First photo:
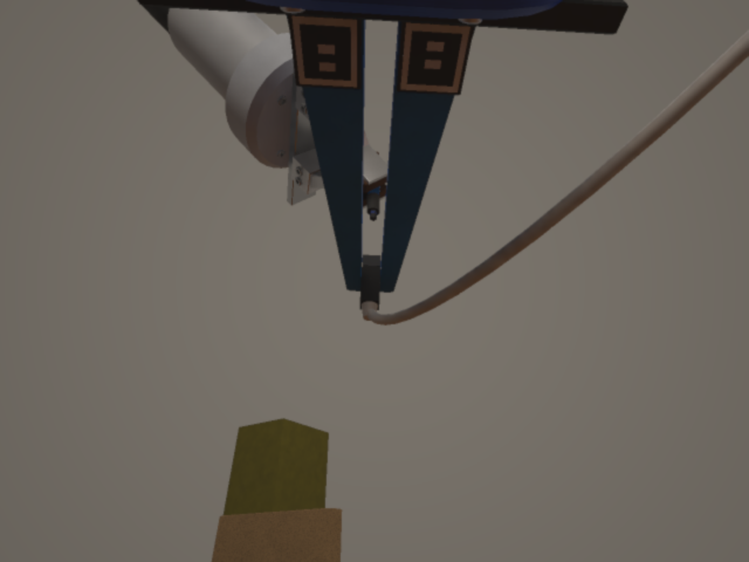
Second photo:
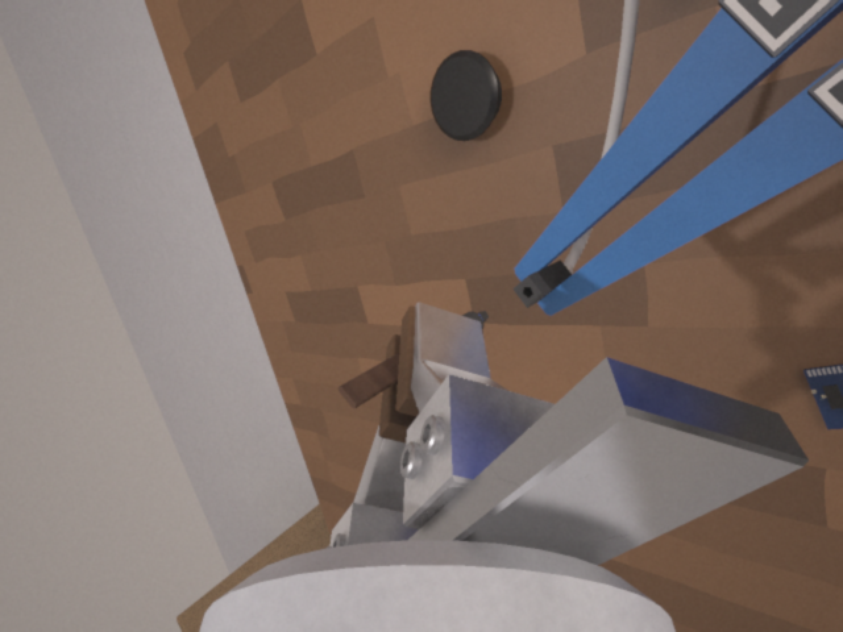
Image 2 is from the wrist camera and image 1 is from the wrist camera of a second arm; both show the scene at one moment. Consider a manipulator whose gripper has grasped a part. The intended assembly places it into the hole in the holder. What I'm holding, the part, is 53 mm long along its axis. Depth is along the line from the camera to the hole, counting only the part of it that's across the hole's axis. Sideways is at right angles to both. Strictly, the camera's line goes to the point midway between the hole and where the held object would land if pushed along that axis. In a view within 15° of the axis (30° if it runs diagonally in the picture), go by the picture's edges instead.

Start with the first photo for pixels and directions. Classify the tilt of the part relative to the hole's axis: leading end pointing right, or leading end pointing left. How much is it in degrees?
1 degree right
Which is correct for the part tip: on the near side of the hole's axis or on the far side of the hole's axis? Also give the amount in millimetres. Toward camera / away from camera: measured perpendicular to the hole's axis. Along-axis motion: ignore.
0.1 mm to the far side
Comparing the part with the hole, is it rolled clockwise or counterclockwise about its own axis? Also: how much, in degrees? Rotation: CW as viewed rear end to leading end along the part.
Hard to tell from this view: somewhere between 0 degrees and 36 degrees counterclockwise. A closer look or another angle would help.
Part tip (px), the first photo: [373, 218]
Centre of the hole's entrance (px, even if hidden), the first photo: [371, 260]
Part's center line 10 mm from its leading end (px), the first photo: [373, 204]
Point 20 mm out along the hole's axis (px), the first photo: [372, 227]
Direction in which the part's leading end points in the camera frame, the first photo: [0.01, 0.82, -0.57]
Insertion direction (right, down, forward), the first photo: [-0.02, 0.83, -0.55]
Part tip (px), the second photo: [484, 315]
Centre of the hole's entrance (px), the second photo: [527, 292]
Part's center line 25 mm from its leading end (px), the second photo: [429, 348]
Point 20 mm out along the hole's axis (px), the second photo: [495, 309]
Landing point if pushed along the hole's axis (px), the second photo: [527, 292]
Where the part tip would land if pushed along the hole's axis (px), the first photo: [371, 260]
